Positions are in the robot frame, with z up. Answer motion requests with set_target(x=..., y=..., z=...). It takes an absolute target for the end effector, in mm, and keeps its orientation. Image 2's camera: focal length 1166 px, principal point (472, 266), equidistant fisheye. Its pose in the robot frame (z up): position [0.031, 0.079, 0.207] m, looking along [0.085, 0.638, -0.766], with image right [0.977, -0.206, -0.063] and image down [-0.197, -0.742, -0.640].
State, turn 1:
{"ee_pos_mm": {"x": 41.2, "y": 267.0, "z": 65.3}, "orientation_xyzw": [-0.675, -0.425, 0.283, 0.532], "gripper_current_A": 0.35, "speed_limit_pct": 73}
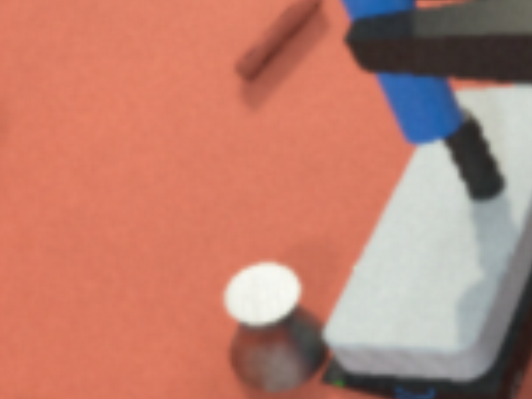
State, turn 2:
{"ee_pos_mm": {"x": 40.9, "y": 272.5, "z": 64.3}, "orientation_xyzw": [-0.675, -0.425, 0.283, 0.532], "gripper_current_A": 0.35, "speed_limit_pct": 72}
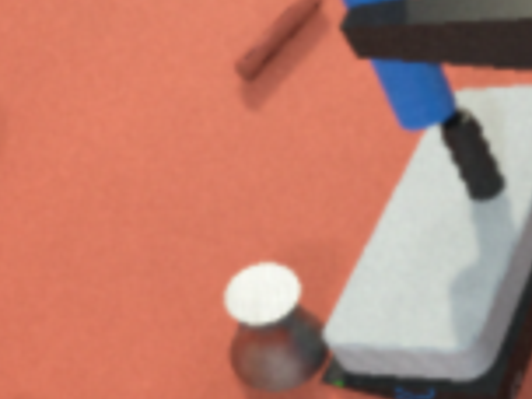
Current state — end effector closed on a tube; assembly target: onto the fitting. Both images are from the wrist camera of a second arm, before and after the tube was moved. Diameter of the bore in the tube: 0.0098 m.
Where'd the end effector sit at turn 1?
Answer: {"x": 41.2, "y": 267.0, "z": 65.3}
